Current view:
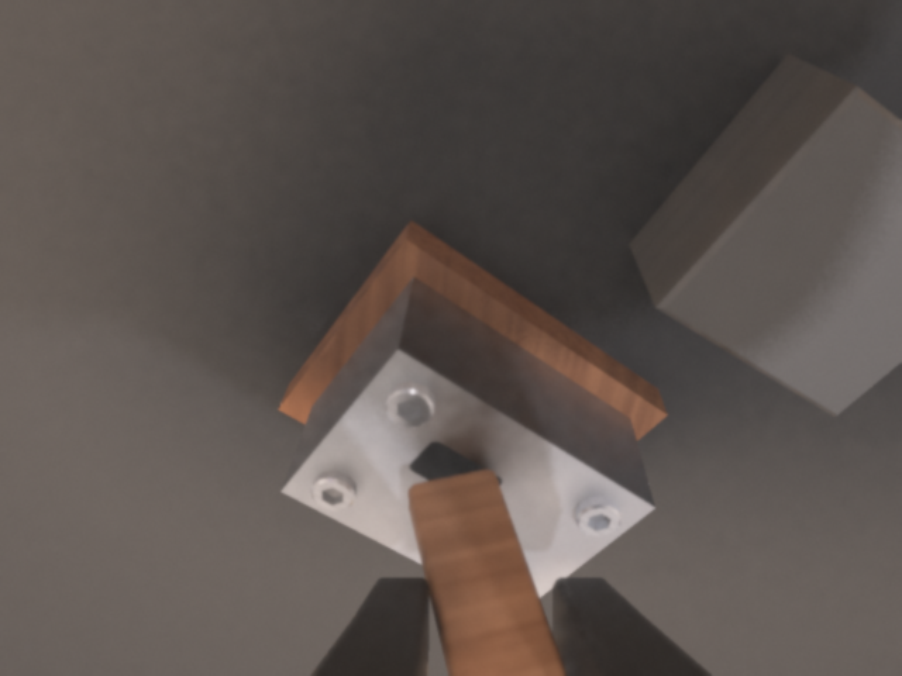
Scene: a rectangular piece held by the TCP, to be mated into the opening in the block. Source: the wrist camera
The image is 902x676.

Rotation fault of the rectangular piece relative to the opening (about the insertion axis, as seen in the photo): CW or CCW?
CCW
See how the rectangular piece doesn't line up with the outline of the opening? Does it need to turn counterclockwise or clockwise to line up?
clockwise
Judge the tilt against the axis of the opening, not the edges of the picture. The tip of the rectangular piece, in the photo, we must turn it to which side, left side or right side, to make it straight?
right
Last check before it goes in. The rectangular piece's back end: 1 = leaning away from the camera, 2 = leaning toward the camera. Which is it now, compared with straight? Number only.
1
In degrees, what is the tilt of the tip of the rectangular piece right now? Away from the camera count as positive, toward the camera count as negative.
-12°
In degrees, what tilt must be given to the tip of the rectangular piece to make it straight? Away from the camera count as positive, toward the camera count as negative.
+12°
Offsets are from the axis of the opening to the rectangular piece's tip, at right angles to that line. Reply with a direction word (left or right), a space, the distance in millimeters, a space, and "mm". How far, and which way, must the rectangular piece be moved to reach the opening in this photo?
right 0.7 mm
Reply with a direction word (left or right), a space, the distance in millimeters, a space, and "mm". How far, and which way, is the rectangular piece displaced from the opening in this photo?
left 0.7 mm
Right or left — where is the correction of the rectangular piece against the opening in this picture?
Right
